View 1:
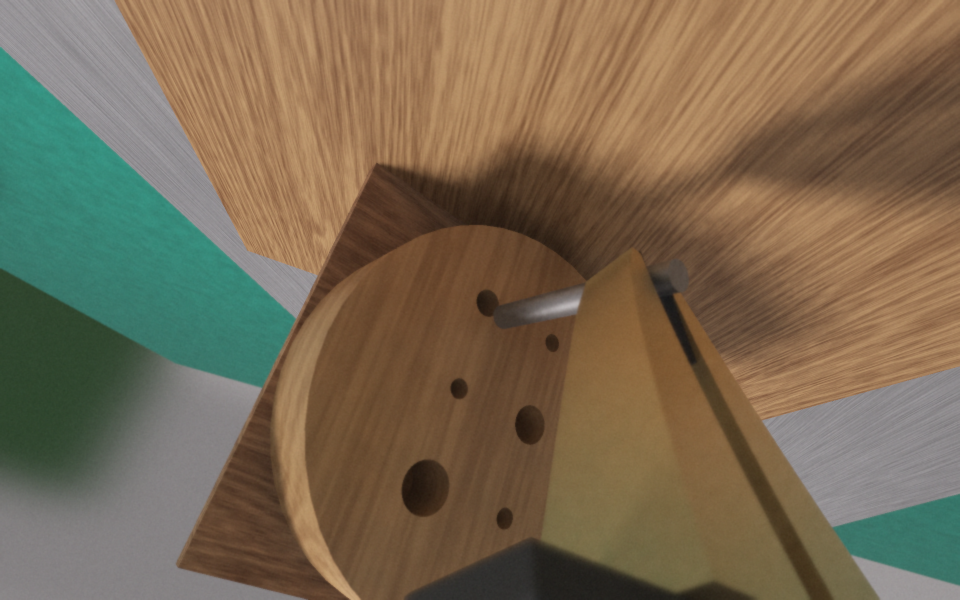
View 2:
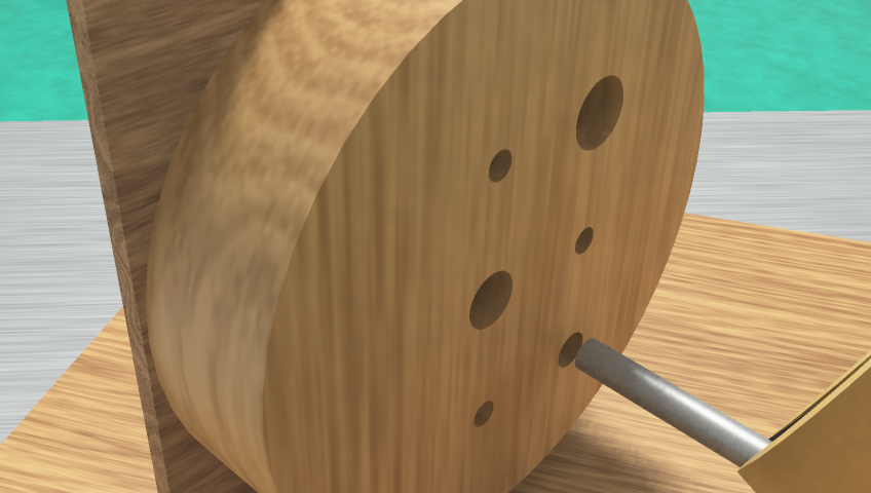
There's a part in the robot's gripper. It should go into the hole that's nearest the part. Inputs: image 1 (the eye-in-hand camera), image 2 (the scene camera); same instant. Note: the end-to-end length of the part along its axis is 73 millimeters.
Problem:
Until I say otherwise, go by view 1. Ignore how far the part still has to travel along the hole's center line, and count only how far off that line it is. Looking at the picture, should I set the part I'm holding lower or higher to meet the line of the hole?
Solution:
higher
